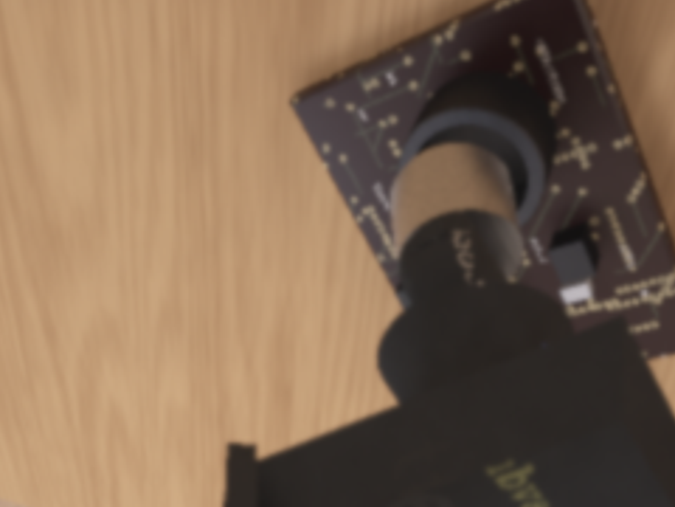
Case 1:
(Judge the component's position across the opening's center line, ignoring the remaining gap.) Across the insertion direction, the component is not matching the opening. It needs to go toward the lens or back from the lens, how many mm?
Back from the lens, 6.2 mm.
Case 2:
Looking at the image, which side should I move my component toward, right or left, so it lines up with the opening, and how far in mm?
Right, 2.5 mm
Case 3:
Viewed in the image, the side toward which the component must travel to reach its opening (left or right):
Right
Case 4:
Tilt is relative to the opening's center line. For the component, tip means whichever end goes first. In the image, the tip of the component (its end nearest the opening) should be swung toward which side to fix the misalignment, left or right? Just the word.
right
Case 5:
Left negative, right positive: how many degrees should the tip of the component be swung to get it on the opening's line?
20.9°
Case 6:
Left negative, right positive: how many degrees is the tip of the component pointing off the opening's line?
-20.9°
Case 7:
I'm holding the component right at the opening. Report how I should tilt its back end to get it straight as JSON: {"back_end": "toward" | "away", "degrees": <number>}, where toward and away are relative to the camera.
{"back_end": "toward", "degrees": 3.0}
